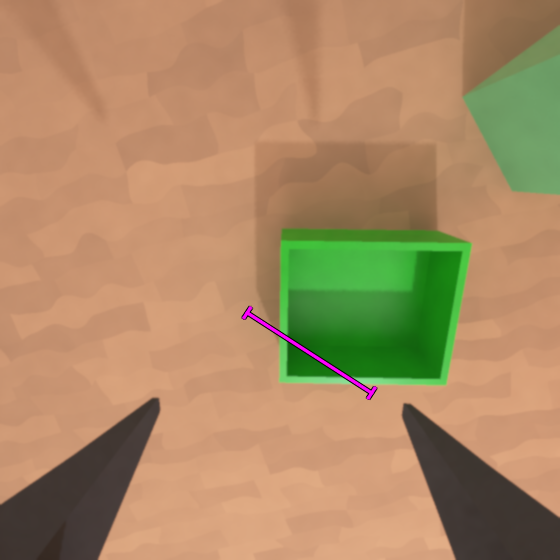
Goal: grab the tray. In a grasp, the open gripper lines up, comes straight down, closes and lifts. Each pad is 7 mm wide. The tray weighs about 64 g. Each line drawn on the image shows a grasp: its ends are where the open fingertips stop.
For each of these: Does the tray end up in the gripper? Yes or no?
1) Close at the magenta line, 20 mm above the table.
No
